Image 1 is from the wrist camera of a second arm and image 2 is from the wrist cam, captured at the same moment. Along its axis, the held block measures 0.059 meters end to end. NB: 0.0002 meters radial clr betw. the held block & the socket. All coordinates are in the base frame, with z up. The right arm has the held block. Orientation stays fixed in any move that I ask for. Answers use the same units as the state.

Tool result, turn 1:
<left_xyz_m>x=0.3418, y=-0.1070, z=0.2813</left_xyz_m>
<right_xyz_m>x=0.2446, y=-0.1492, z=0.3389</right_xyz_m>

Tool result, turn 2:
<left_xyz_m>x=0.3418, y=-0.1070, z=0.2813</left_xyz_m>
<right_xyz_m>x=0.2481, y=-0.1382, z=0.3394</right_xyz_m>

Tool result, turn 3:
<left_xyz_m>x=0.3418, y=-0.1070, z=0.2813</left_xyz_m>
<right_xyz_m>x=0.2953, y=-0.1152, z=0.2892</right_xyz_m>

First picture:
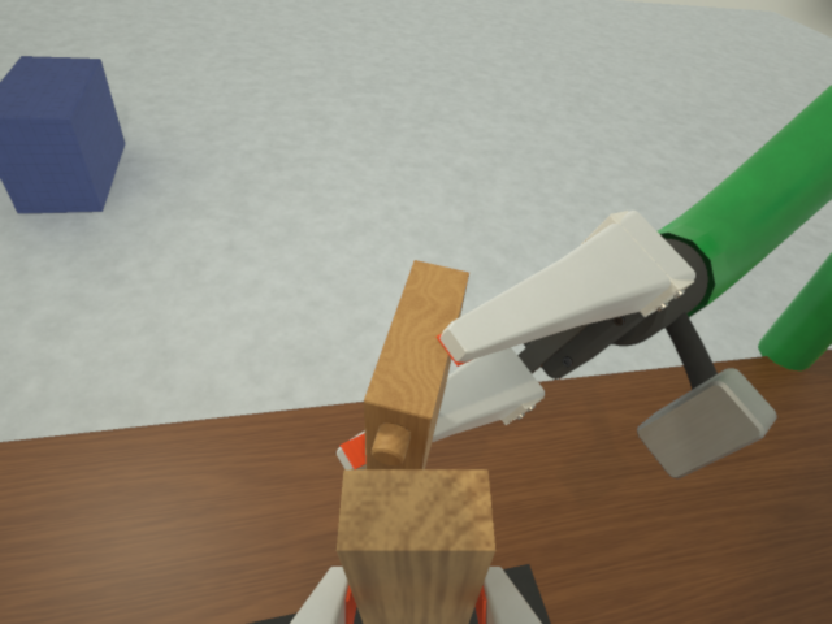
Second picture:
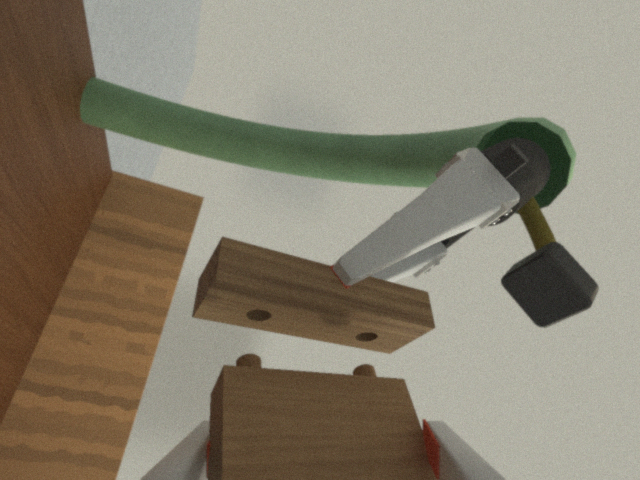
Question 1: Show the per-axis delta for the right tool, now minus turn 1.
x=0.0507, y=0.0340, z=-0.0497

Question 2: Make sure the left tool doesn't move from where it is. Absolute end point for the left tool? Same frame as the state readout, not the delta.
x=0.3418, y=-0.1070, z=0.2813
